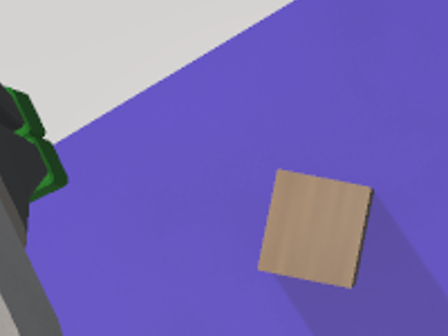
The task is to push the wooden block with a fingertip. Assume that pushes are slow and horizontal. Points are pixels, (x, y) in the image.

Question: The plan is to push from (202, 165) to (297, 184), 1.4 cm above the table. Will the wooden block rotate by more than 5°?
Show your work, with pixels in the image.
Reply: In the image, it goes mostly right.
The center of mass is at (318, 228).
The push's line passes above the center of mass.
Pushing right, above the center of mass, turns it clockwise.
Answer: Yes.
